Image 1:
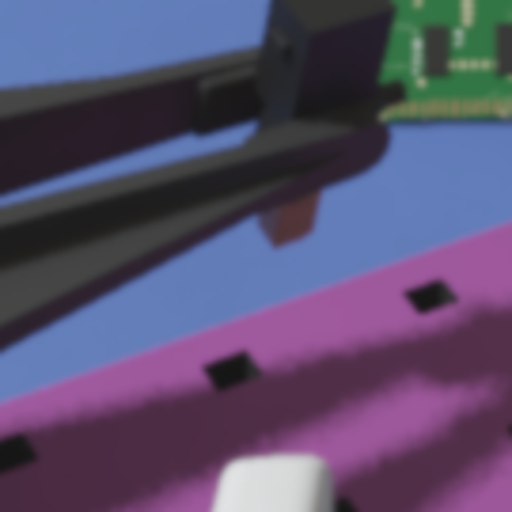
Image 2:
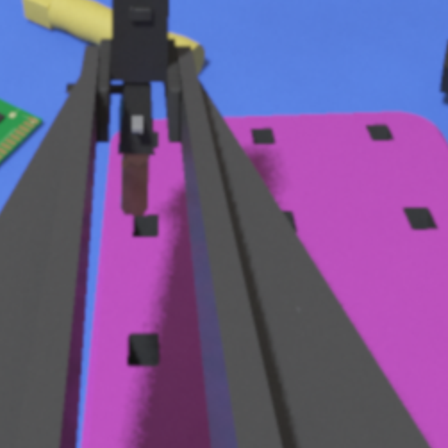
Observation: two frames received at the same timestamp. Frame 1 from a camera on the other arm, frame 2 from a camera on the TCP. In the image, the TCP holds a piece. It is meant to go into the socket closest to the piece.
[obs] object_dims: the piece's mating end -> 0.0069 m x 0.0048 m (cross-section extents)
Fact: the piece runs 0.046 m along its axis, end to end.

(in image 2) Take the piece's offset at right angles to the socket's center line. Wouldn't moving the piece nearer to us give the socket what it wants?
Yes

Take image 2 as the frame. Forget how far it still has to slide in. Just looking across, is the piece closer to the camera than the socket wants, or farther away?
farther away

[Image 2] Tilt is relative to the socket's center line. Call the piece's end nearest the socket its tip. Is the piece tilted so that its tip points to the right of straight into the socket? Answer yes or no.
no

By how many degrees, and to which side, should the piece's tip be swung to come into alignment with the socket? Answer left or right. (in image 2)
4 degrees, right
